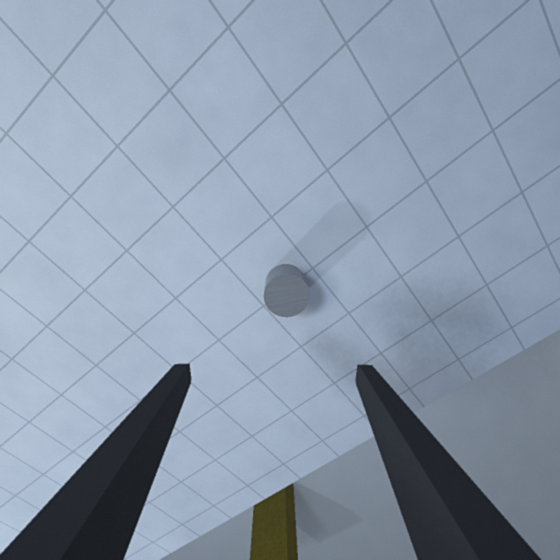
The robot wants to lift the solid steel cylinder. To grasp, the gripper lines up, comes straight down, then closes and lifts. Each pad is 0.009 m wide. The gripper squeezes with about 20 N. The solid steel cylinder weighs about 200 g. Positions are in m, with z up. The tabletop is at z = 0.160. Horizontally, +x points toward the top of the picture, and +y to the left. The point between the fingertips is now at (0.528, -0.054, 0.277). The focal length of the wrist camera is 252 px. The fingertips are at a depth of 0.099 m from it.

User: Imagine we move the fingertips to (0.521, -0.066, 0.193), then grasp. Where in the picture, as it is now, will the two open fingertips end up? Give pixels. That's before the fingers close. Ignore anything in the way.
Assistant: (246, 301) and (336, 302)

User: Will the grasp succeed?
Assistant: No.

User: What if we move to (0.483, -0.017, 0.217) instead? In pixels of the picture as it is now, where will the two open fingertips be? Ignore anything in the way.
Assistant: (171, 369) and (269, 369)

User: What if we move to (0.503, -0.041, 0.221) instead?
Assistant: (202, 346) and (305, 346)
